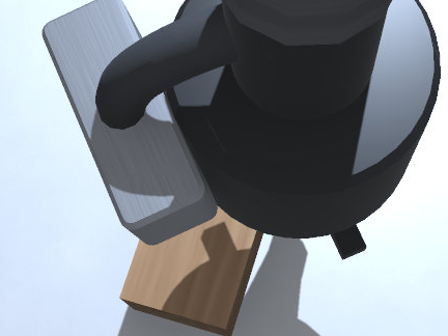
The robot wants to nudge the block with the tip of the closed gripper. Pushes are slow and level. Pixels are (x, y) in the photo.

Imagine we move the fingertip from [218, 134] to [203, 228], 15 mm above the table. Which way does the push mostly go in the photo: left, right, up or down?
down

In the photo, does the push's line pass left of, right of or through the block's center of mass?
Through it

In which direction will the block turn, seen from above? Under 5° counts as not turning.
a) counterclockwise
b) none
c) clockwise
b
